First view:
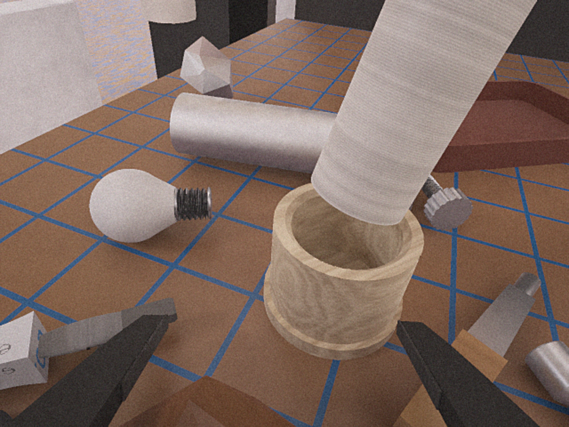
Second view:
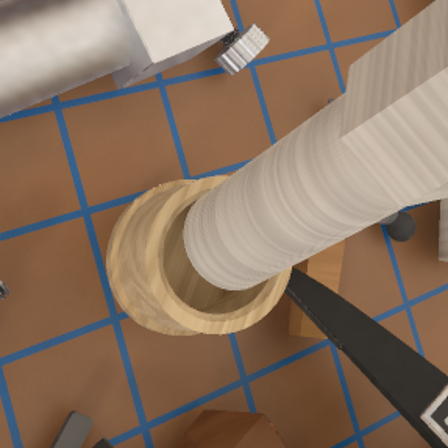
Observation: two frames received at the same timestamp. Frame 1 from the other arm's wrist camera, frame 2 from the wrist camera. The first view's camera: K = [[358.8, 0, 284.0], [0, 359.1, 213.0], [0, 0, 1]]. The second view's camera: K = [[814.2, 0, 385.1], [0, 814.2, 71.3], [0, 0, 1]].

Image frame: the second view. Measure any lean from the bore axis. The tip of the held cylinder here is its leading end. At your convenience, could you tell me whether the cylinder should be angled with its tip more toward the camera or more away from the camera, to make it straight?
Away
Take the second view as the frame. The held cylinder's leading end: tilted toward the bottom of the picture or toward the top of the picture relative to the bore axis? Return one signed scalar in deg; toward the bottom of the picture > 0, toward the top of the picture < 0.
14
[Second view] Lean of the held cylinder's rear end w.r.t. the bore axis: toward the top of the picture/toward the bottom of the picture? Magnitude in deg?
up, 14°
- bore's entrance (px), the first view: (347,222)
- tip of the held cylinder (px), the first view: (357,194)
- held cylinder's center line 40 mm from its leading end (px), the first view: (426,59)
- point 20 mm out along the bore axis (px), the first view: (360,167)
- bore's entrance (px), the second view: (223,253)
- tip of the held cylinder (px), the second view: (231,238)
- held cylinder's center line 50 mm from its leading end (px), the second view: (329,178)
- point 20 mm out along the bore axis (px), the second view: (249,251)
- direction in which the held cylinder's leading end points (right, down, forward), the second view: [-0.61, 0.44, 0.66]
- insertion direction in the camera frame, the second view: [-0.53, 0.21, 0.82]
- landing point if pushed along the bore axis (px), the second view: (221,240)
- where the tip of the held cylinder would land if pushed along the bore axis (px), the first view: (352,215)
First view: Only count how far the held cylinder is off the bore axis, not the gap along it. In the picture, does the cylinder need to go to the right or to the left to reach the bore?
It needs to go to the left.
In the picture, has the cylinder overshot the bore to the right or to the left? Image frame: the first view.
It has overshot to the right.
